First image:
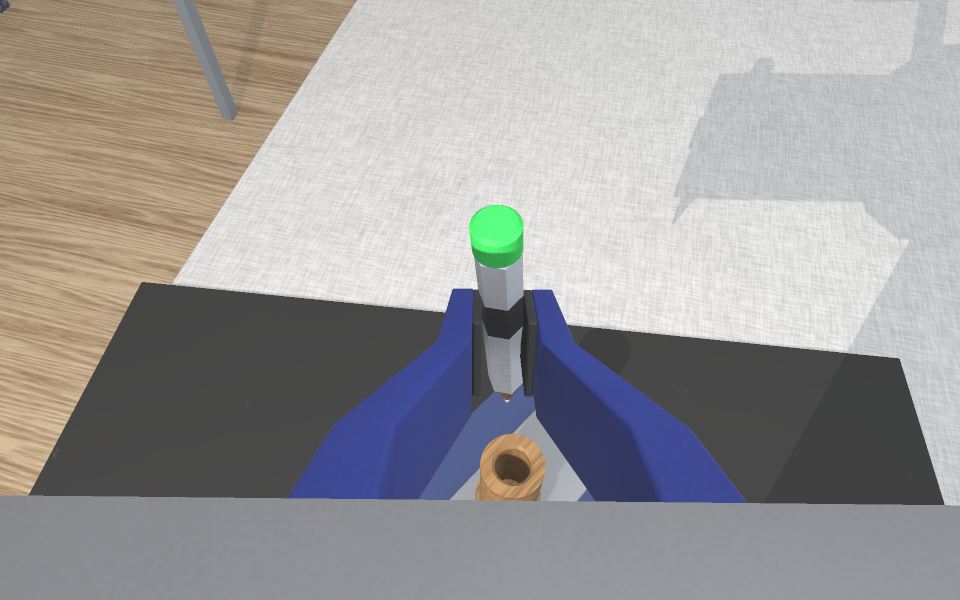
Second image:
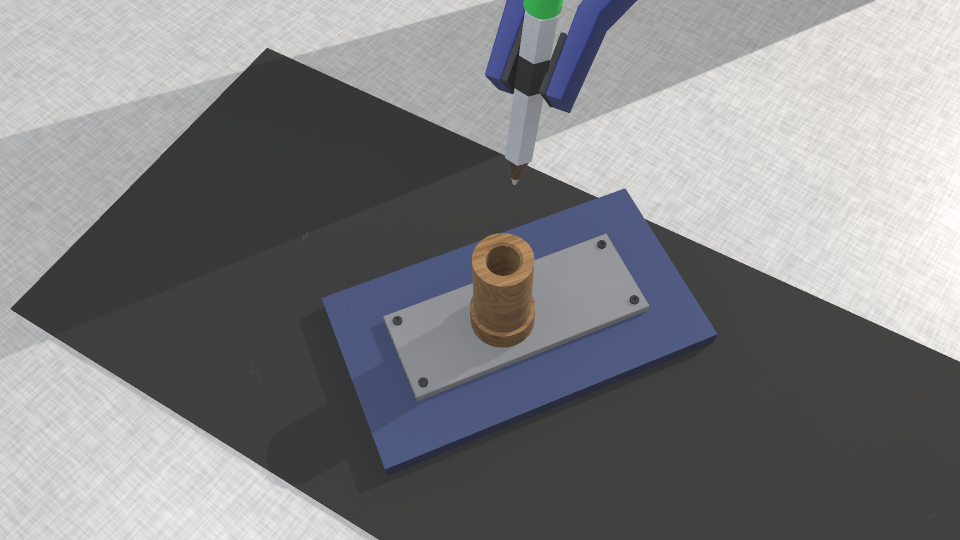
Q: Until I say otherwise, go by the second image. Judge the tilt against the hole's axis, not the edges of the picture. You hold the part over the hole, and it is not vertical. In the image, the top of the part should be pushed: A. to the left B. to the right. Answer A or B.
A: A
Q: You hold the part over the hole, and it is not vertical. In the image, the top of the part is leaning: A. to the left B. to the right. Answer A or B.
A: B
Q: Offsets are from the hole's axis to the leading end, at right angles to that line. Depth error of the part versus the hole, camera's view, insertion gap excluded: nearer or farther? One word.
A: nearer
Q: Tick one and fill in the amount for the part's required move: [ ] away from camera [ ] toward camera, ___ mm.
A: Away from camera, 3.3 mm
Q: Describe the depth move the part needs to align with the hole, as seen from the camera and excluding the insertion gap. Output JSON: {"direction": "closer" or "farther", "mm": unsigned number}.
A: {"direction": "farther", "mm": 3.3}
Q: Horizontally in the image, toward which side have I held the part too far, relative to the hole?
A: The right.
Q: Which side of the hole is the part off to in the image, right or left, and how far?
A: Right, 3.8 mm
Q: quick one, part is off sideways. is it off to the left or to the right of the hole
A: to the right
